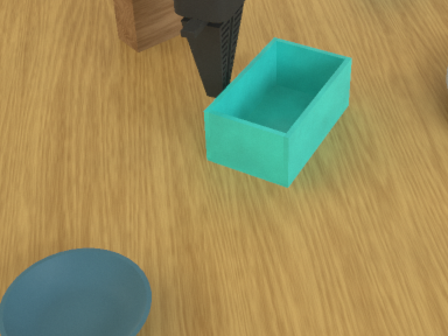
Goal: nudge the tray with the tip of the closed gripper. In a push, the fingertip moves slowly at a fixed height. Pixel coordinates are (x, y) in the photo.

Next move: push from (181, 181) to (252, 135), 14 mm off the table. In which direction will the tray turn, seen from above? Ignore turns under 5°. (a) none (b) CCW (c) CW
a
